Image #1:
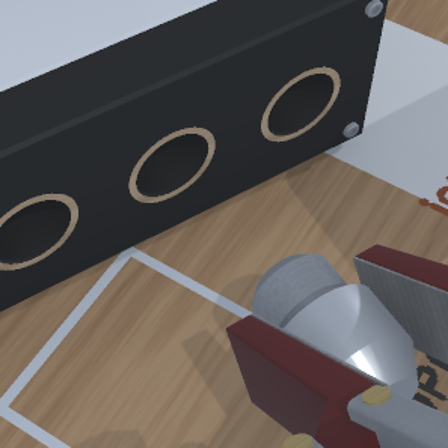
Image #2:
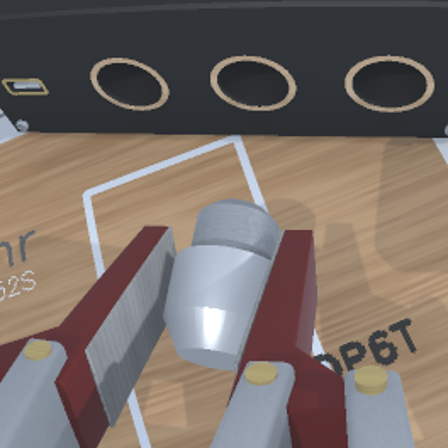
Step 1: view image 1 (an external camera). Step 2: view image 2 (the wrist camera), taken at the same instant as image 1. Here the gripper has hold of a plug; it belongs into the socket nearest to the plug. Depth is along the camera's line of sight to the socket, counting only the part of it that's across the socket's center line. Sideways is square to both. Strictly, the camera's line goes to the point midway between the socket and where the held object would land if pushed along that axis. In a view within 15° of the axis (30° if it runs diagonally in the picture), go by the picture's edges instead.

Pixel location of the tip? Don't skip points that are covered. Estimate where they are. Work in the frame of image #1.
(282, 277)
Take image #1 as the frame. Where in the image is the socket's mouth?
(172, 165)
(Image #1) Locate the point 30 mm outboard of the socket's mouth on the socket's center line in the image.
(247, 260)
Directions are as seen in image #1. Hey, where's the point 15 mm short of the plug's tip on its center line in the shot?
(324, 331)
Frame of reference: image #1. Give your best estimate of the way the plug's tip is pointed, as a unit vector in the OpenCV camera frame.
[-0.49, -0.62, 0.61]
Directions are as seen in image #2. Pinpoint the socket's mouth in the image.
(252, 84)
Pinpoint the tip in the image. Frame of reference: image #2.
(240, 213)
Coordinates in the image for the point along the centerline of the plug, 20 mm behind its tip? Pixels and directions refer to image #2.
(225, 296)
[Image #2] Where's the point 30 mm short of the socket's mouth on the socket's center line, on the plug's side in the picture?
(234, 185)
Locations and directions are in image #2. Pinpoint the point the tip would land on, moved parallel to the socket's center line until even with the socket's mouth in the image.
(263, 80)
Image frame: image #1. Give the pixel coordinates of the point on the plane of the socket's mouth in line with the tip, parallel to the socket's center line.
(184, 155)
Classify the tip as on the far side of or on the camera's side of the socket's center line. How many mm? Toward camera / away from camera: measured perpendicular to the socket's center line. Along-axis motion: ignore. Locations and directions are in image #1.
0.3 mm to the camera's side
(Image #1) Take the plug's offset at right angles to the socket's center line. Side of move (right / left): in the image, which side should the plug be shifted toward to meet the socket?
Left
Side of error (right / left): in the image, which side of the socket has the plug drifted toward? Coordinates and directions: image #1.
Right
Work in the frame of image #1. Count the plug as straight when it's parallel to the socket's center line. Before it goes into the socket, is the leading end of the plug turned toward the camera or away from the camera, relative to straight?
away
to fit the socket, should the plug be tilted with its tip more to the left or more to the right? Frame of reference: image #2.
left
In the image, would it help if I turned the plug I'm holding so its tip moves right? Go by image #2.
No
